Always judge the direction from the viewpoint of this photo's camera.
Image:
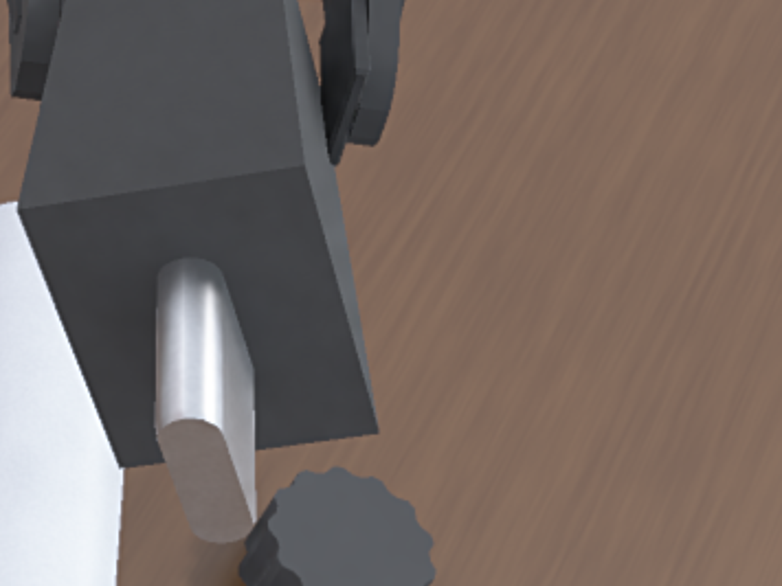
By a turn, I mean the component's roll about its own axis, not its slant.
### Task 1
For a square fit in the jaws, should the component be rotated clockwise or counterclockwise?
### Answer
clockwise
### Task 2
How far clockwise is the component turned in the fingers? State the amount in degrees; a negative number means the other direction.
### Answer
-24
